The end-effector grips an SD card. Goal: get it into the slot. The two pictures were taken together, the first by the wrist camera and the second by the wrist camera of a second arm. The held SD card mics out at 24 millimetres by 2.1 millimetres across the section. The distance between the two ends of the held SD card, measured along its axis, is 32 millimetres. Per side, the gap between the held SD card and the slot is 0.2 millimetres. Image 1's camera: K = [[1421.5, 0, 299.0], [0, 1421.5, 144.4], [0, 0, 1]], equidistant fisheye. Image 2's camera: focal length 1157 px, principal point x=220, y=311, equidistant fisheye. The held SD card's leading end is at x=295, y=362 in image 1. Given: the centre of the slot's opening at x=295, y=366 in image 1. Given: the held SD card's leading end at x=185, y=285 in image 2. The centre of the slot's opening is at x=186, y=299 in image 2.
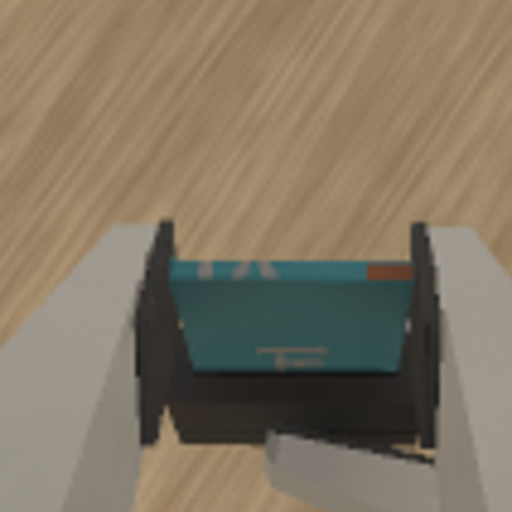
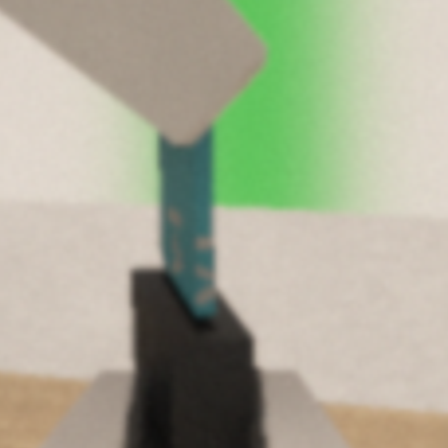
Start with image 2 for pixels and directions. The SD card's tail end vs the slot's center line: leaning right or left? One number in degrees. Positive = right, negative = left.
0
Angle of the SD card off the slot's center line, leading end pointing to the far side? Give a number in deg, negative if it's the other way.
0
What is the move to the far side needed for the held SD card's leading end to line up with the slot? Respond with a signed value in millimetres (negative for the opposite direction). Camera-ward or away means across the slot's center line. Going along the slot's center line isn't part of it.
0
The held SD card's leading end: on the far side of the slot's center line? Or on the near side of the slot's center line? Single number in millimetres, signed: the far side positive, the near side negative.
0
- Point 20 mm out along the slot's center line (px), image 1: x=293, y=314
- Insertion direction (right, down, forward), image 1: [0.01, 0.42, 0.91]
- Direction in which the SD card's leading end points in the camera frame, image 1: [0.01, 0.42, 0.91]
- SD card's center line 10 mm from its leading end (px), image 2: x=184, y=204
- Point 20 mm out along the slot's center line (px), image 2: x=183, y=136
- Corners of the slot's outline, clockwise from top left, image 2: x=158, y=273, x=178, y=271, x=218, y=330, x=195, y=332
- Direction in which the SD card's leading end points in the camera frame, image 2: [0.01, 0.95, 0.31]
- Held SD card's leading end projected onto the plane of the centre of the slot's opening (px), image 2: x=186, y=299
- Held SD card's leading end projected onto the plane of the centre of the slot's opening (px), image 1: x=295, y=366
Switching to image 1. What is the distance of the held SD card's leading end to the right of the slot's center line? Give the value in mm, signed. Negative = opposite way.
0
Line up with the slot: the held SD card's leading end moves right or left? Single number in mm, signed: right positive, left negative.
0
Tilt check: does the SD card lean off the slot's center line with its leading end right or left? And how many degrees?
0 degrees
